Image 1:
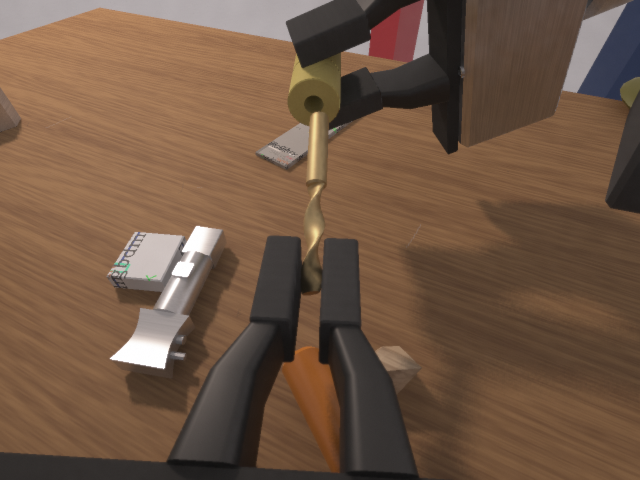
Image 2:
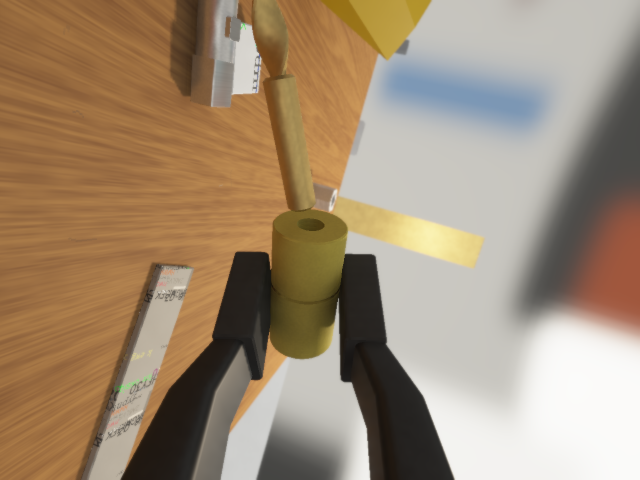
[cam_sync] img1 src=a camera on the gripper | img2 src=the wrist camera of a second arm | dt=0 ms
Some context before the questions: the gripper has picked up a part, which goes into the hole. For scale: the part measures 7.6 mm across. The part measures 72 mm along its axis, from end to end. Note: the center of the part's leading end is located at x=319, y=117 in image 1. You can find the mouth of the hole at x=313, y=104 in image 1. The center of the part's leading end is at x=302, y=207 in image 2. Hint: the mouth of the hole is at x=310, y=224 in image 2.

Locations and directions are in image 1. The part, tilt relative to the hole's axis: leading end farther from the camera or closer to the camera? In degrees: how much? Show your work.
If it were straight, the part would be seen about 33° from end-on
It's seen about 47° from end-on
Its back end leans 47 - 33 = 14° farther from the camera, so its leading end points closer to the camera
Answer: closer, 14 degrees

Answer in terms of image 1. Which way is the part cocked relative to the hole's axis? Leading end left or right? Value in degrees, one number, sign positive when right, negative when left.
-2

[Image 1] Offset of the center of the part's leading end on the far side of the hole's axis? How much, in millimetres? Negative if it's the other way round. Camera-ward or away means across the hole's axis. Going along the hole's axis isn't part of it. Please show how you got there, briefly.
Image 1: leading end at x=319, y=117, hole at x=313, y=104
Image 2: leading end at x=302, y=207, hole at x=310, y=224
Let g be the gap along the axis, d the offset away from image 1's camera, and s the offset to the right in image 1
s ≈ 2.8 mm
In image 1 it looks 4.4 mm out along the axis: 0.52 g + 0.86 d - 0.02 s = 4.4
In image 2 it looks 4.3 mm out along the axis: 0.89 g + 0.17 d - 0.42 s = 4.3
Solving: g = 5.8 mm, d = 1.7 mm
Answer: 1.7

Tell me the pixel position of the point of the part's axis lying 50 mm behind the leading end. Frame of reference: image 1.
x=313, y=231

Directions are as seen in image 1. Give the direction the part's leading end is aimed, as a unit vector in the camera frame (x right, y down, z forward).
[0.04, -0.92, 0.40]

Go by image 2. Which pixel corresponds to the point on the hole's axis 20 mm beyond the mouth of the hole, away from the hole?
x=316, y=154

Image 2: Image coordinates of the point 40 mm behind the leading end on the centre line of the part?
x=271, y=37

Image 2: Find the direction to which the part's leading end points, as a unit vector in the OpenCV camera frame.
[0.15, 0.89, 0.42]

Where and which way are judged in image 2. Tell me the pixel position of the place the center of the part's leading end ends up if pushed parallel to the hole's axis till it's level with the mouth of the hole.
x=300, y=226

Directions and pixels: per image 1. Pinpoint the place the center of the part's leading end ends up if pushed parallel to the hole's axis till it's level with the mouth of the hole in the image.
x=320, y=109

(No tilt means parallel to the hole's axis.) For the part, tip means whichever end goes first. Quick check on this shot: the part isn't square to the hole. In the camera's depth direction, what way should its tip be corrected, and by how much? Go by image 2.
Away from the camera, 4°

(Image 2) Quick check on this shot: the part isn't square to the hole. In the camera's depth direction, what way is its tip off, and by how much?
Toward the camera, 4°
